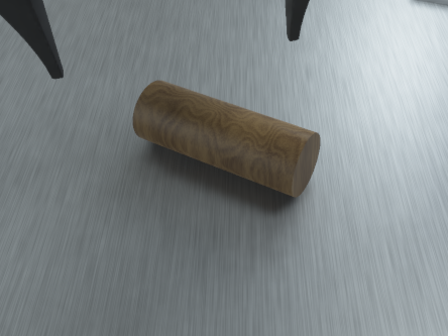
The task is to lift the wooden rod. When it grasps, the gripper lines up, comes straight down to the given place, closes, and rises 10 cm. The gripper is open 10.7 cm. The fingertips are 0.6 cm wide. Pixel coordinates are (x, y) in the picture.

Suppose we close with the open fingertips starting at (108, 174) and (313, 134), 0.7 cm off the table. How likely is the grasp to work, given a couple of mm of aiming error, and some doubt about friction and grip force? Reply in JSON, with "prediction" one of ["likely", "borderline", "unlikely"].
{"prediction": "unlikely"}
